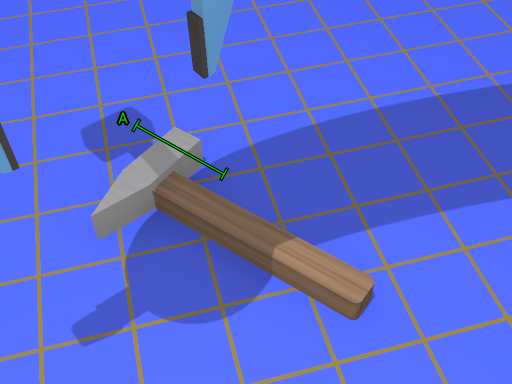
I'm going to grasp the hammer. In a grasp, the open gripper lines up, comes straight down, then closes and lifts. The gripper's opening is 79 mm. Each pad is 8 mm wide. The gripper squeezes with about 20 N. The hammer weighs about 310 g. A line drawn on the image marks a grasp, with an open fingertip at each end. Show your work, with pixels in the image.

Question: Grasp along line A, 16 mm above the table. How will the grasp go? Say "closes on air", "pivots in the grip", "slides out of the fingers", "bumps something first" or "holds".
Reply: Open fingertips: (136, 125) and (223, 174)
Way in: clear.
The fingers overlap it by 6 mm from their tips.
Width at the pads: 22 mm
Once gripped, the pads press on it head-on.
Weight: about 310 g
Center of mass: (163, 182), 27 mm horizontally from the middle of where it's gripped
The pads can hold that.
Answer: holds
